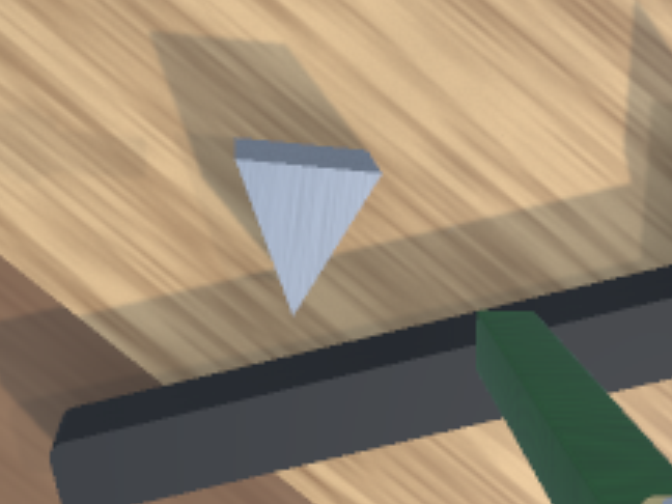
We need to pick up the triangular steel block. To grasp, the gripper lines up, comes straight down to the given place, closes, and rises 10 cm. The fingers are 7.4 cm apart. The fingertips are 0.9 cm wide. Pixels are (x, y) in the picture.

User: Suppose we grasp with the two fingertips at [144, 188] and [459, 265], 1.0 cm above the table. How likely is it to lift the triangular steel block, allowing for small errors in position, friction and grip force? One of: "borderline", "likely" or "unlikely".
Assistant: likely
